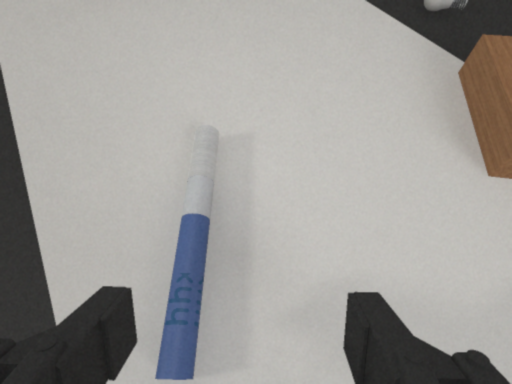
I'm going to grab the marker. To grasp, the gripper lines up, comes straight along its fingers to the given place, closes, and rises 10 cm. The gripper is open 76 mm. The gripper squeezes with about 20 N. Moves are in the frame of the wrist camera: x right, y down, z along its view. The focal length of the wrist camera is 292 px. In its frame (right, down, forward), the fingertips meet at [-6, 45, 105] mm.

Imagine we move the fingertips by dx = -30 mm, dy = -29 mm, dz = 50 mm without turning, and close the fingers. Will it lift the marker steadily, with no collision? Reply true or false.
true

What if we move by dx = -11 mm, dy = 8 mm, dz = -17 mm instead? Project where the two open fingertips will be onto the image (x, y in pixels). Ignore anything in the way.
[75, 363] and [325, 372]

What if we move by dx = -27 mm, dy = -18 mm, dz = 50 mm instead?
[123, 241] and [264, 243]

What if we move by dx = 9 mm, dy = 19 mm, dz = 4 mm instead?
[163, 362] and [366, 368]
